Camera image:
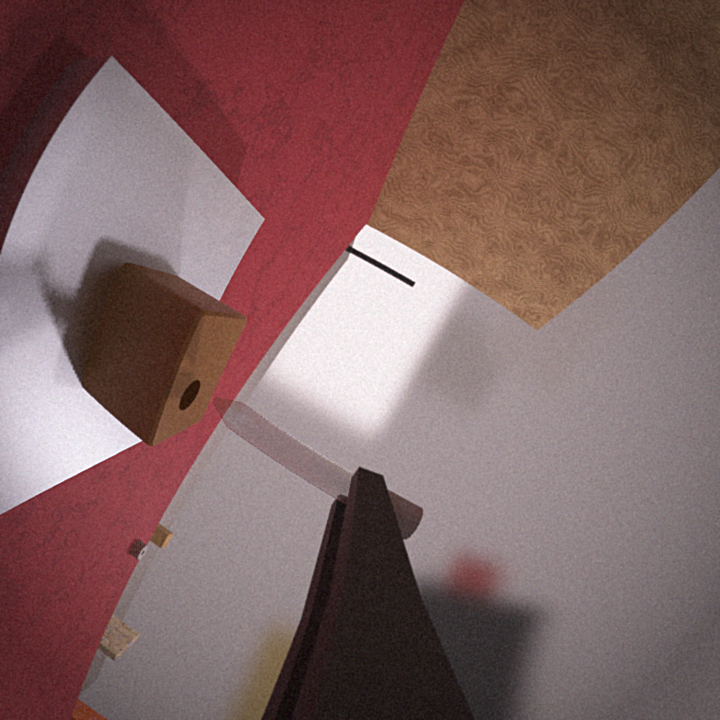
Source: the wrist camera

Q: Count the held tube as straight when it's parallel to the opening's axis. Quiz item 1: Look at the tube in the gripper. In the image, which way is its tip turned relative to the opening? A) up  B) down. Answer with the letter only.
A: A
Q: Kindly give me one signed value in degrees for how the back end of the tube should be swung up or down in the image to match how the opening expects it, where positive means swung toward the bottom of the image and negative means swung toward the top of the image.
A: -3°
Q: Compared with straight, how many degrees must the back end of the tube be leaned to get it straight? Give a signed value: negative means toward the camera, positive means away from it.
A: +5°
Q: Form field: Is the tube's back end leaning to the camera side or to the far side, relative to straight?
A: The back end leans 5° to the camera side.
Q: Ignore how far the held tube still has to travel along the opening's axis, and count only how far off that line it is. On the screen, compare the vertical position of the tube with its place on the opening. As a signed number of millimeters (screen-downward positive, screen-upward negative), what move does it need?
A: +3.9 mm
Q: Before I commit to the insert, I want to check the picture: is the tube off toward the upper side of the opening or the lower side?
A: It's off toward the upper side in the picture.
